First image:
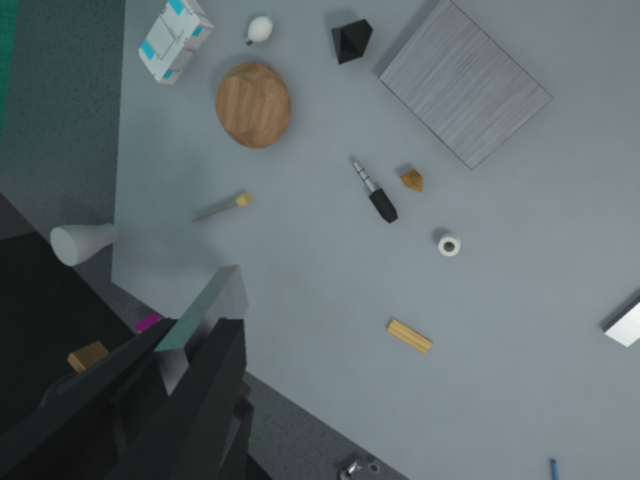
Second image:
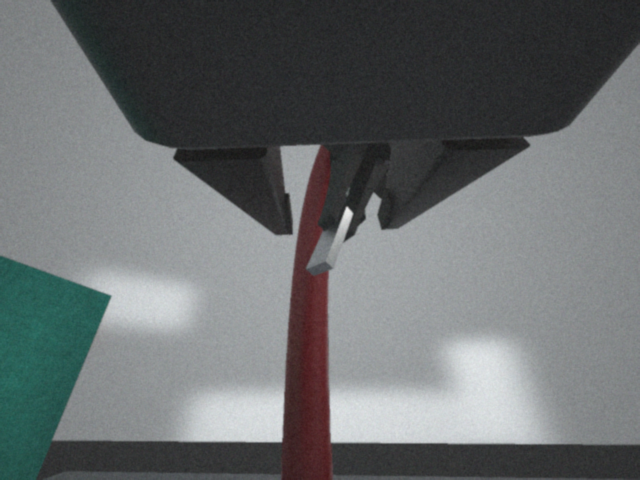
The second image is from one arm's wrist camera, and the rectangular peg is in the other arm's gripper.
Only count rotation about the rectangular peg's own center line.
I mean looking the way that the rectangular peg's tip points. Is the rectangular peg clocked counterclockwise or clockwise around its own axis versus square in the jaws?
counterclockwise
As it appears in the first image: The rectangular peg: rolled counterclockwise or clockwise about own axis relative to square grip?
counterclockwise
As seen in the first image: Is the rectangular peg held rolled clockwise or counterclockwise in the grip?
counterclockwise
